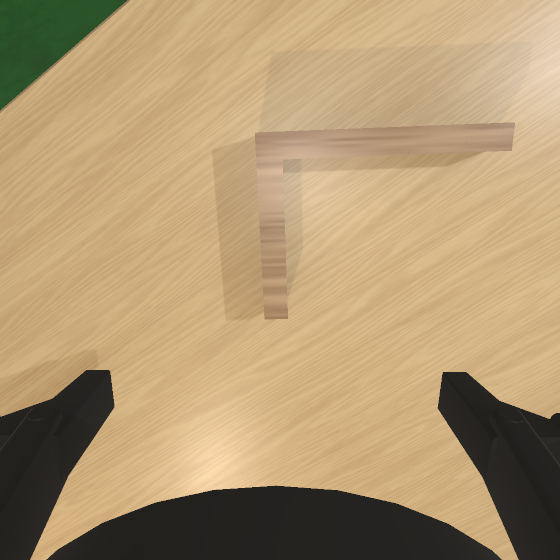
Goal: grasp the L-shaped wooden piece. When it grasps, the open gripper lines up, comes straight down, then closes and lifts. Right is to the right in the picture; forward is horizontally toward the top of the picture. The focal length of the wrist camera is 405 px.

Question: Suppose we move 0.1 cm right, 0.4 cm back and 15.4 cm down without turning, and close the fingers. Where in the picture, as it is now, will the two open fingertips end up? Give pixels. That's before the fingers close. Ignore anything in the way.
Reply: (207, 265) and (350, 266)

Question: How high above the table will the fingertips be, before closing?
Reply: 2.8 cm

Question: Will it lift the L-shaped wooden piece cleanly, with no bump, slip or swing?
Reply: Yes

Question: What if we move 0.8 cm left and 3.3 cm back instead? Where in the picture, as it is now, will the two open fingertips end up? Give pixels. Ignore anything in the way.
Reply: (98, 483) and (401, 484)

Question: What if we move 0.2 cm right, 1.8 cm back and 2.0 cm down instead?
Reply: (148, 403) and (418, 405)

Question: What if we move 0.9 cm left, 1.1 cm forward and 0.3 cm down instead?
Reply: (80, 349) and (410, 350)

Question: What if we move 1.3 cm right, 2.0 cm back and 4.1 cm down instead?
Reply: (191, 377) and (427, 379)

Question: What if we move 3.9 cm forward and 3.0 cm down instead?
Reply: (134, 234) and (418, 237)

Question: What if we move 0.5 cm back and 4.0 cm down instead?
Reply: (155, 343) and (398, 345)

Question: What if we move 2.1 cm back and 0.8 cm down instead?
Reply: (130, 432) and (423, 433)
